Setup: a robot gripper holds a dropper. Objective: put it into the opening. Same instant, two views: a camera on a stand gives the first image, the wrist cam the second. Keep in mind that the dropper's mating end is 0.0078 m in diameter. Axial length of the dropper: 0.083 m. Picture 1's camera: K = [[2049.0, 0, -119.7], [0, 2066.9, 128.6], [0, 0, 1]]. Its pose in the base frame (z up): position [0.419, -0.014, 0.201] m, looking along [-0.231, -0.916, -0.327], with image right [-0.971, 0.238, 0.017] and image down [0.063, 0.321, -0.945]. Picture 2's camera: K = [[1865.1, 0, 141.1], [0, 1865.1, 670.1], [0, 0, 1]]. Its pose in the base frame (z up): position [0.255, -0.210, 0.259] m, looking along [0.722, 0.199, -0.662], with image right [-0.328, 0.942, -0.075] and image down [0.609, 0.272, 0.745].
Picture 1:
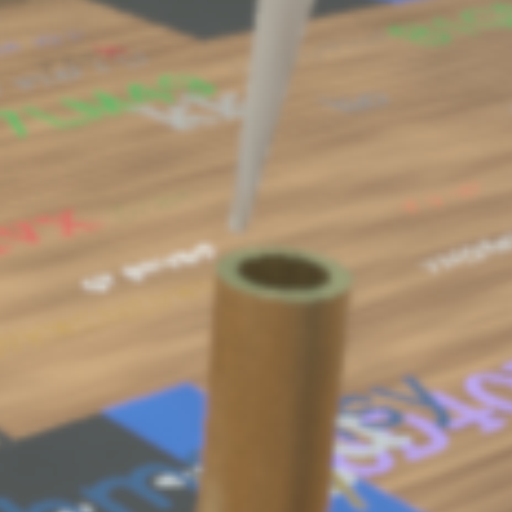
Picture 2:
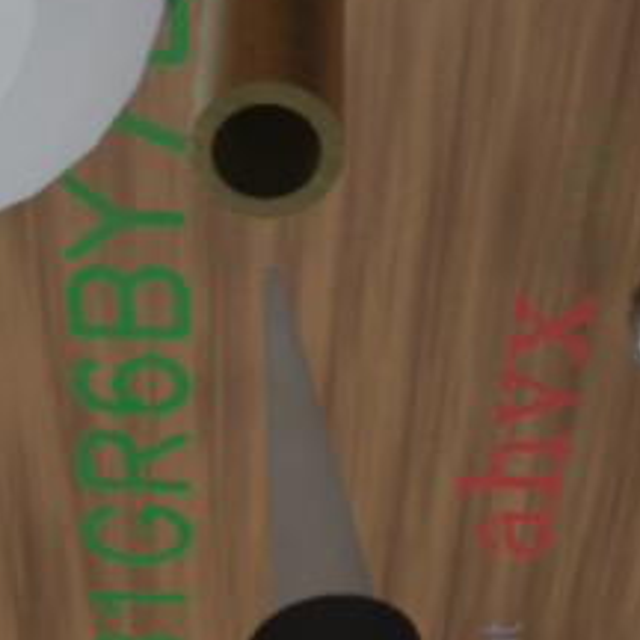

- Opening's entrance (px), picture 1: (283, 272)
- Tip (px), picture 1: (237, 229)
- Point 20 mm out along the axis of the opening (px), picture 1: (300, 73)
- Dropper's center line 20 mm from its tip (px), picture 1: (280, 27)
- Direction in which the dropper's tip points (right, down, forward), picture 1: [-0.12, 0.91, 0.39]
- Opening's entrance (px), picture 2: (265, 152)
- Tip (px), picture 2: (271, 274)
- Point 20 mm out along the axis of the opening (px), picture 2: (257, 300)
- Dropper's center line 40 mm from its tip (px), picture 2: (322, 600)
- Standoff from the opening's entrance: 0.0064 m
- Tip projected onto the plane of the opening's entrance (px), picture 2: (273, 229)
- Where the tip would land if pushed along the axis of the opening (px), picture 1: (232, 292)

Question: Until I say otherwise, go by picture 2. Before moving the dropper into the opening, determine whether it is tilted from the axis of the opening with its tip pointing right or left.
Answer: Left

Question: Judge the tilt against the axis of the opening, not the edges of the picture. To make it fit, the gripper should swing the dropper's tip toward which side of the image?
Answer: Right

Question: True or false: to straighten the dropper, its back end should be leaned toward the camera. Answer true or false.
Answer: false

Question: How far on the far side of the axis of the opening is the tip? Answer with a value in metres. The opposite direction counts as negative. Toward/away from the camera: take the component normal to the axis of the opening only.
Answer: 0.0075

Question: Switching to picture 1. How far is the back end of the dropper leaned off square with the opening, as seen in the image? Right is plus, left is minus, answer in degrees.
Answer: 7°
